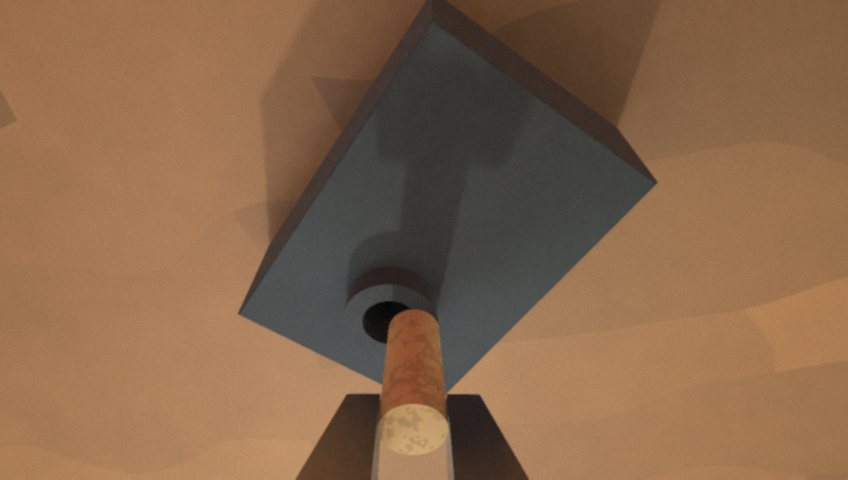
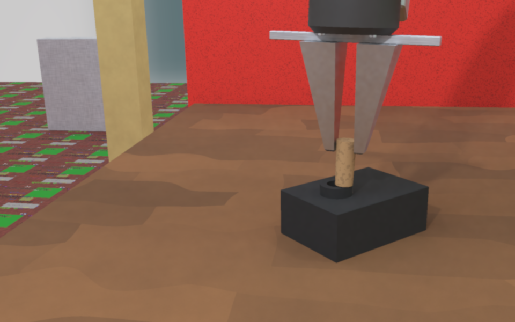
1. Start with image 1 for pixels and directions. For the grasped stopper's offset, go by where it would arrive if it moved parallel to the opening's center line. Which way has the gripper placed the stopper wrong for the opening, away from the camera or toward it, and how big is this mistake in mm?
Away from the camera, 1.3 mm.

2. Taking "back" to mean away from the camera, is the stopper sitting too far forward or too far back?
too far back

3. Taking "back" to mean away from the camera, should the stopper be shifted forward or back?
forward

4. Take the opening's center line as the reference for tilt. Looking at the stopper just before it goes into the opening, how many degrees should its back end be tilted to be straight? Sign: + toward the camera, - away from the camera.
-3°

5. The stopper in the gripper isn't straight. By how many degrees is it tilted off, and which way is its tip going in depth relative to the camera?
3°, tip away from the camera

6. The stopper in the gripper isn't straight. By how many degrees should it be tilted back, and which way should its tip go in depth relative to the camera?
3°, tip toward the camera

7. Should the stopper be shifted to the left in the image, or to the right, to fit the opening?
It should be shifted to the left.

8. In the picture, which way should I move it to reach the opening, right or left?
left
